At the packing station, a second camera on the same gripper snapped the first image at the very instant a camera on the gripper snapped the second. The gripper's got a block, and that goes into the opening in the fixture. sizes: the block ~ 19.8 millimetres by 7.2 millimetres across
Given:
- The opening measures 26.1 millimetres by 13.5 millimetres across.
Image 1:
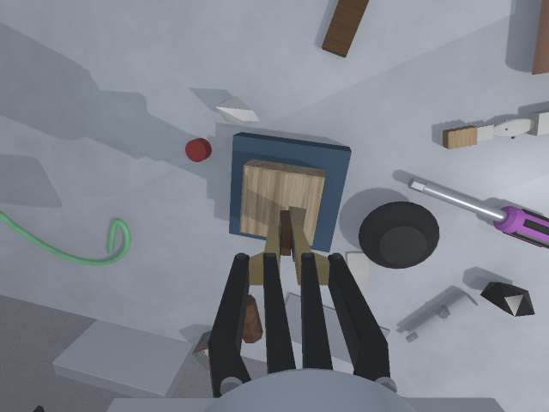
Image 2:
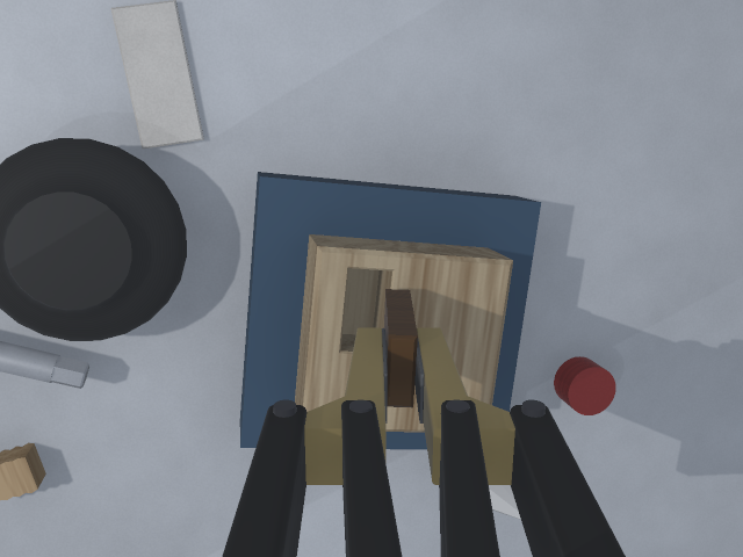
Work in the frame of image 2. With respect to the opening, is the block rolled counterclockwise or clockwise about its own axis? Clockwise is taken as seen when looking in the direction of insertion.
Counterclockwise
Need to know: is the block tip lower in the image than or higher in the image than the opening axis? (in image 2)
Lower
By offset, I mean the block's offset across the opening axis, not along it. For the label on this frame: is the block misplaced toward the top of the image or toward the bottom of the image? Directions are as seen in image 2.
Bottom
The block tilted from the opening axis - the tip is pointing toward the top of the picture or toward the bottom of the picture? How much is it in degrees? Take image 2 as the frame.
5° up
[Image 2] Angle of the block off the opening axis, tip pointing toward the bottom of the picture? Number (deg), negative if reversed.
-5
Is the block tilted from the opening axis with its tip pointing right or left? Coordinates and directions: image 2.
Right
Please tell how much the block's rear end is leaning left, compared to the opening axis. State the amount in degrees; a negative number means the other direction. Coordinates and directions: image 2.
11
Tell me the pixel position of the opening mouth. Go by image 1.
[294, 222]
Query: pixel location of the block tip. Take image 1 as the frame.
[283, 221]
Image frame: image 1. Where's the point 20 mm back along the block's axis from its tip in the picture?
[284, 231]
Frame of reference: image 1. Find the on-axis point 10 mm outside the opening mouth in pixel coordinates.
[293, 228]
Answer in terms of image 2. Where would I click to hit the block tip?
[396, 319]
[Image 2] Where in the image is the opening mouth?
[366, 311]
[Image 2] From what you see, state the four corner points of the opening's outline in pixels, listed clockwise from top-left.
[349, 268], [393, 271], [383, 353], [341, 351]
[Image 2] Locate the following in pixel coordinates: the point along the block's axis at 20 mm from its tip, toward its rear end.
[398, 345]
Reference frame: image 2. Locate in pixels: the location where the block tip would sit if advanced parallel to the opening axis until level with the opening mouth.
[393, 316]
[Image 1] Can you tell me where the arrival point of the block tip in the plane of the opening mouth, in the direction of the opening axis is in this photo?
[284, 219]
